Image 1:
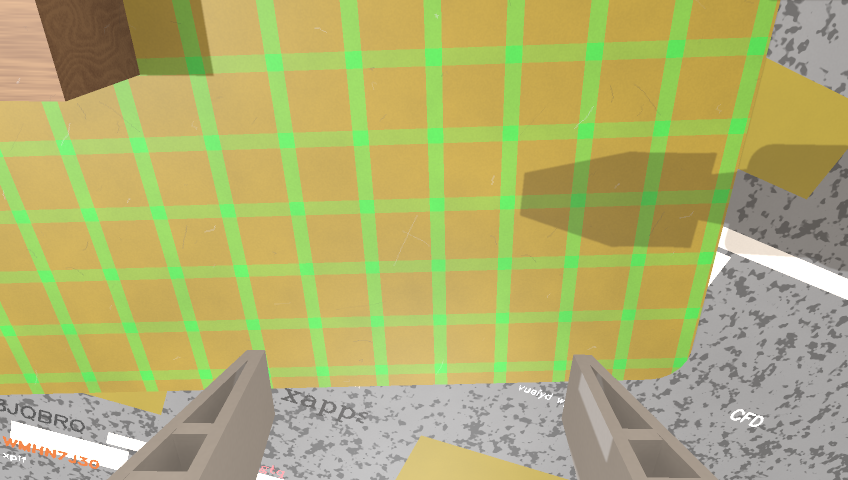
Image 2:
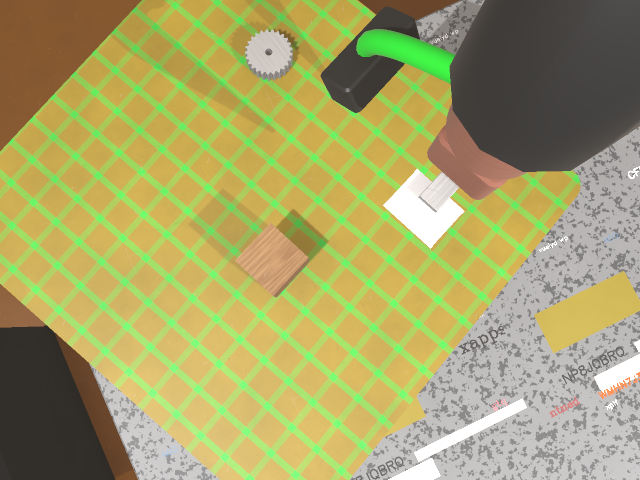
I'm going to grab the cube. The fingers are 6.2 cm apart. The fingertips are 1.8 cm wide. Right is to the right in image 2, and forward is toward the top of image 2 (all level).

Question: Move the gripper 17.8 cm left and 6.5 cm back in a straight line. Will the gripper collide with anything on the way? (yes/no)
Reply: no
